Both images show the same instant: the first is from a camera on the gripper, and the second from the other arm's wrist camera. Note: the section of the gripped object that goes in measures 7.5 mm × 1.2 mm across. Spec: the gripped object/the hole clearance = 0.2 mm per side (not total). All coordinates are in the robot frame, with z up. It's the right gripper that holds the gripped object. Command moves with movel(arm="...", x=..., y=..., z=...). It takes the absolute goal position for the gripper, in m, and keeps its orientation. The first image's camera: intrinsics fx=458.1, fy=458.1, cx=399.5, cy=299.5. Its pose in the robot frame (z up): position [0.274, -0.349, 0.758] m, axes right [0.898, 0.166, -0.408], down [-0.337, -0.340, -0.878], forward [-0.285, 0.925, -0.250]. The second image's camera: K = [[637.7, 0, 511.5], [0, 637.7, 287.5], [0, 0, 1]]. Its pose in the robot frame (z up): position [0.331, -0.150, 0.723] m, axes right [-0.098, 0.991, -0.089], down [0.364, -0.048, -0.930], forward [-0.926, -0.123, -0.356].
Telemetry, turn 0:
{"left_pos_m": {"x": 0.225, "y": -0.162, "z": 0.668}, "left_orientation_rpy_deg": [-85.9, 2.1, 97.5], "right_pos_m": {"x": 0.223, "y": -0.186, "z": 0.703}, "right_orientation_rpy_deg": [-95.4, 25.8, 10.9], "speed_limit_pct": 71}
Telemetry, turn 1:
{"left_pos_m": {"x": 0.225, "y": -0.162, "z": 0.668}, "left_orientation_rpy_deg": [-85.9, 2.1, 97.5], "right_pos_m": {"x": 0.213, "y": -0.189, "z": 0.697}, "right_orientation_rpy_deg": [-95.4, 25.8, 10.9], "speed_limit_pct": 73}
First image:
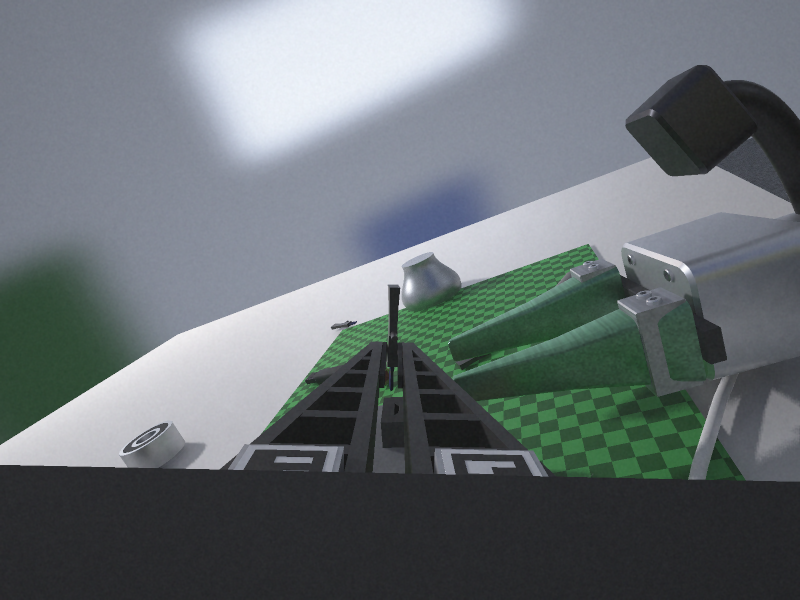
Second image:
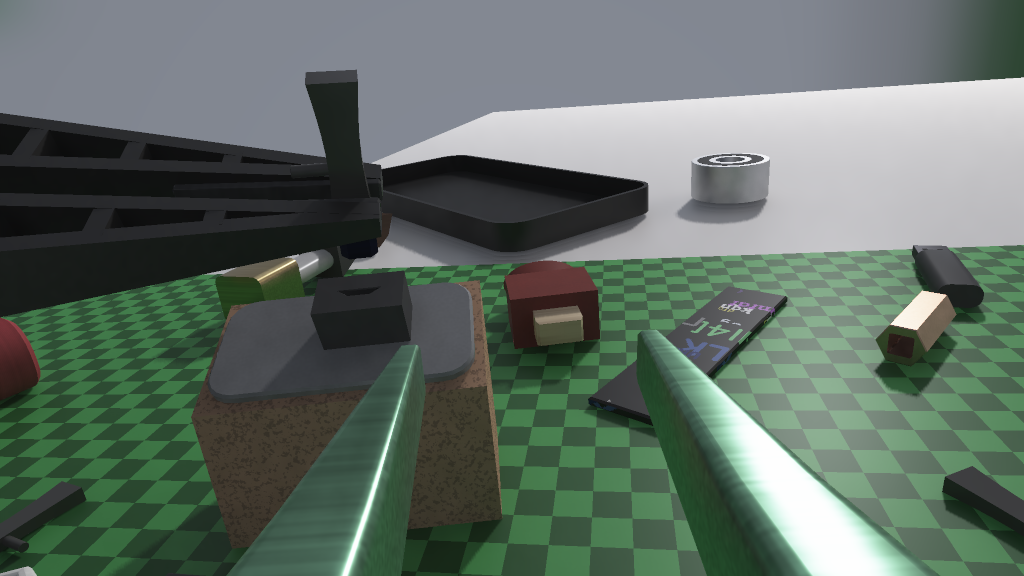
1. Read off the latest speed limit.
73%
